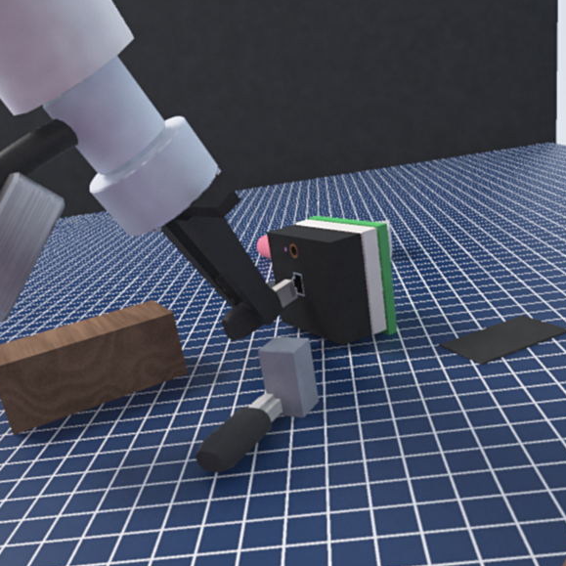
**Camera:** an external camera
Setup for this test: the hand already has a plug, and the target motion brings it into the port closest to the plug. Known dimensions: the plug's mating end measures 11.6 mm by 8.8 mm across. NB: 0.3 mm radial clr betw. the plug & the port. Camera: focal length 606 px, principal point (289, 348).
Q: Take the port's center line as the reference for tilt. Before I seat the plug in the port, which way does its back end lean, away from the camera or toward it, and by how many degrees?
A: Toward the camera, by 4 degrees.
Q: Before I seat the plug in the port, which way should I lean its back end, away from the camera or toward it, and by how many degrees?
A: Away from the camera, by 4 degrees.
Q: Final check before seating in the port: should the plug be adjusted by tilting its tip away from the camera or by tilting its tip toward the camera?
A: It should be adjusted by tilting its tip 4° toward the camera.
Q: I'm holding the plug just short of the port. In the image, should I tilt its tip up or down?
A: Down
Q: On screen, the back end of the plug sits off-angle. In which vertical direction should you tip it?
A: Up
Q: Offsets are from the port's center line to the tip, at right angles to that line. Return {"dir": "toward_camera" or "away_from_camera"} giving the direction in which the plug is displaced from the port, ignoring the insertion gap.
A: {"dir": "away_from_camera"}
